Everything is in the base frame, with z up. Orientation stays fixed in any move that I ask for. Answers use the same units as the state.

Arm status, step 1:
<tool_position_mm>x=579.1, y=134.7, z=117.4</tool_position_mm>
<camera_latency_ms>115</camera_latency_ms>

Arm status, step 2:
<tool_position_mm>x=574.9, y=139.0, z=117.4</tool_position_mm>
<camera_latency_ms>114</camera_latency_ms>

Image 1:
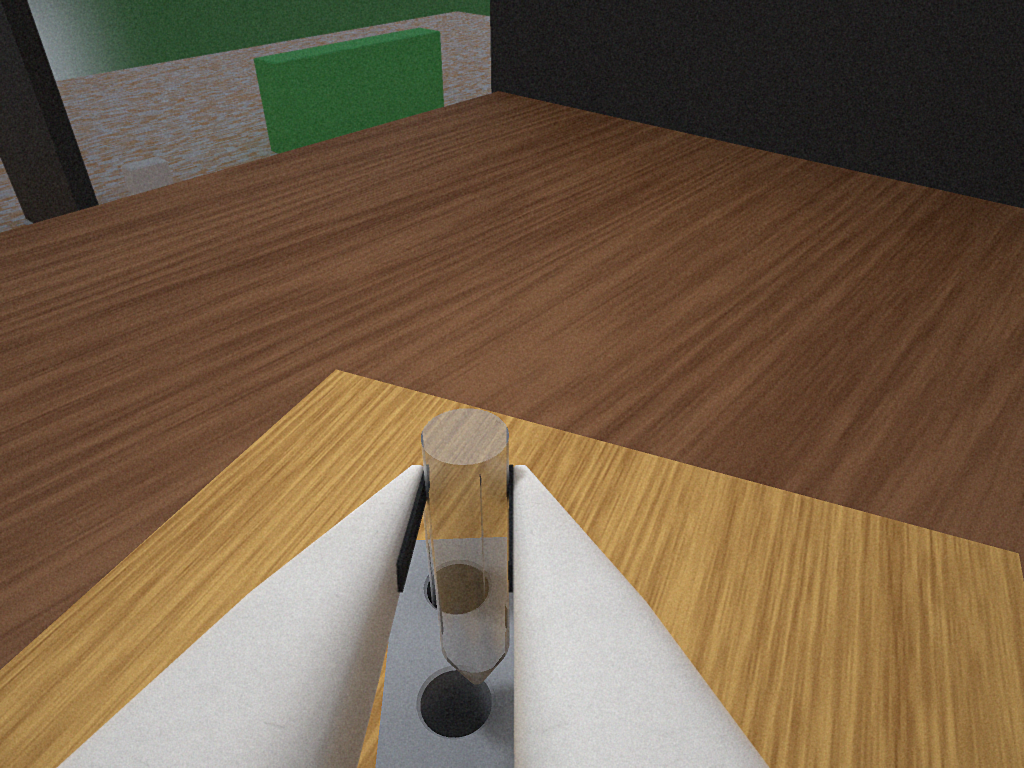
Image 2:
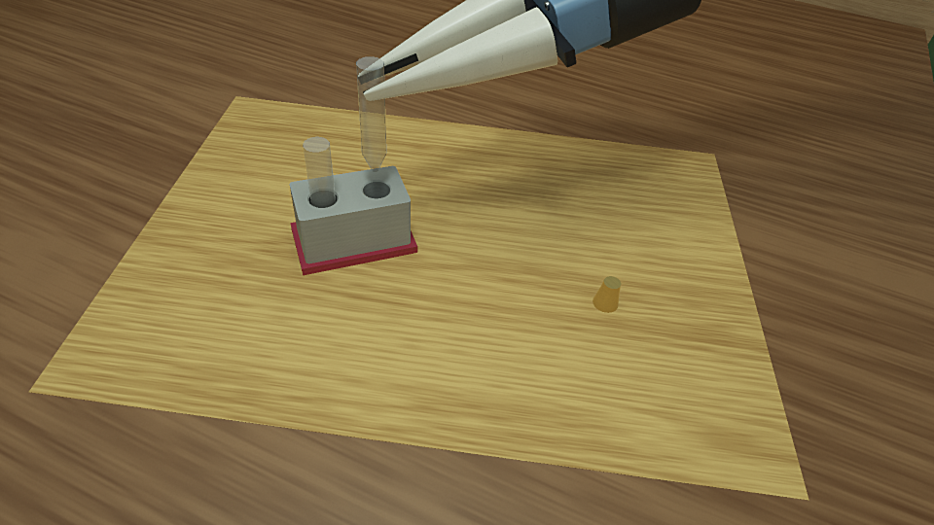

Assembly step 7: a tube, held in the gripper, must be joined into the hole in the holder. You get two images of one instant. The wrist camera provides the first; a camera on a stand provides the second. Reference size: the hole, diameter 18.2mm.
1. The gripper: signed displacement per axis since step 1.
x=-4.2, y=4.3, z=0.0
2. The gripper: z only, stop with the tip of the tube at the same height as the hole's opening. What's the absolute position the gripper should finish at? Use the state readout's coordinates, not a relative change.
x=574.9, y=139.0, z=106.1
